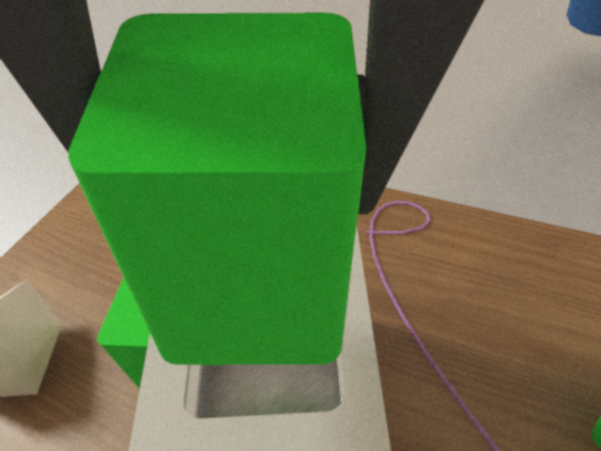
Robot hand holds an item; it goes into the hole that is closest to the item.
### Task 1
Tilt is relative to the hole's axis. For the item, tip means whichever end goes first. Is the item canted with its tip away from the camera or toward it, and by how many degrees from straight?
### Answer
Tip away from the camera, 4.3°
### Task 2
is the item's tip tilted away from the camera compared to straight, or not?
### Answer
yes
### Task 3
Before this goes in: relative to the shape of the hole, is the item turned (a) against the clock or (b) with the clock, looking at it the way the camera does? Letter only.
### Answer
b
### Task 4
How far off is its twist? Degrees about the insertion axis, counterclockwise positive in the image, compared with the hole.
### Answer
-2.2
